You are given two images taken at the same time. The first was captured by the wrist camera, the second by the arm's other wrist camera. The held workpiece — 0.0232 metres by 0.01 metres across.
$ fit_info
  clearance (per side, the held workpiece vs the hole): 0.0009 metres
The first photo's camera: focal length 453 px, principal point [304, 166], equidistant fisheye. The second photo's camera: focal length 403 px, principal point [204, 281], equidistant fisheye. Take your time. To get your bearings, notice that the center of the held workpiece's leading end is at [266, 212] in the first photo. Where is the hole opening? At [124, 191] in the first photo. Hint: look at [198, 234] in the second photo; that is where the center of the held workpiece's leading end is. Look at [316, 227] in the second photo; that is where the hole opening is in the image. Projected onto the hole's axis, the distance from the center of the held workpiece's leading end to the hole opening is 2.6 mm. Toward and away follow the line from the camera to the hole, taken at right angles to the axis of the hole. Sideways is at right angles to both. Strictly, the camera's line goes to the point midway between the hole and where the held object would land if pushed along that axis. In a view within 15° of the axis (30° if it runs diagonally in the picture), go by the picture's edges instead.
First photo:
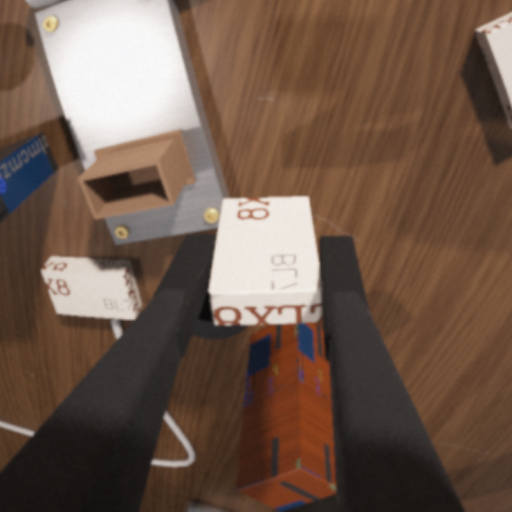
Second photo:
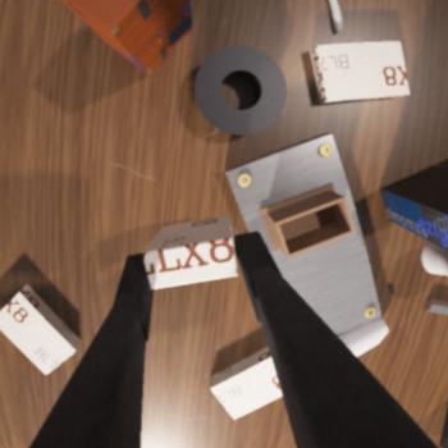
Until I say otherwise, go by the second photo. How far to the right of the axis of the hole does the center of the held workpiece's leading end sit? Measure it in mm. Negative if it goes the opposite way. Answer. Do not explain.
-37
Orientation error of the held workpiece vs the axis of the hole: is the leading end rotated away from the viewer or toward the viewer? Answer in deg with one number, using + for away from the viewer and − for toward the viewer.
+4.3
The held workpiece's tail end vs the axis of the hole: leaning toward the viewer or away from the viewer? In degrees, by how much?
4.3° toward
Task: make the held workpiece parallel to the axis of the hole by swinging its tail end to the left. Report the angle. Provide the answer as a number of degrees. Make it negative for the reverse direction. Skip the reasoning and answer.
-1.3
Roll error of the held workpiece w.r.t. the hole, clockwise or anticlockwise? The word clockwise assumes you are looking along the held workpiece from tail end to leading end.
clockwise
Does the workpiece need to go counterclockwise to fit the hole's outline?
Yes
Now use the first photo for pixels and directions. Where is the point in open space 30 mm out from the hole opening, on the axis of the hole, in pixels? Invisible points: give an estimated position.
[85, 245]
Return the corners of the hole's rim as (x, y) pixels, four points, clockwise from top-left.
[82, 181], [156, 164], [169, 201], [96, 215]
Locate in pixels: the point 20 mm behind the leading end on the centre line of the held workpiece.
[266, 256]
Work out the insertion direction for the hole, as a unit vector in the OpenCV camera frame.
[-0.02, -0.39, 0.92]
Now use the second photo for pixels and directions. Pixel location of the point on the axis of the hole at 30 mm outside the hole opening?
[344, 251]
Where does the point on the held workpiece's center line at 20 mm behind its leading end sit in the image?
[194, 247]
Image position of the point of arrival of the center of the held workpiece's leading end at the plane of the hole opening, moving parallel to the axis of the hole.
[198, 233]
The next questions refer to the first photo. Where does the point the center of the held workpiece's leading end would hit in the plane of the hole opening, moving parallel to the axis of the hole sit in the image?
[266, 208]
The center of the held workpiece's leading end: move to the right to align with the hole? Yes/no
no
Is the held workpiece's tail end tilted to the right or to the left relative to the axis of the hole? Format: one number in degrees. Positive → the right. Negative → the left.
+4.1
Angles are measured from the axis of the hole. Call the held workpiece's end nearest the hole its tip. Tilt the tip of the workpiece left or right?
Right
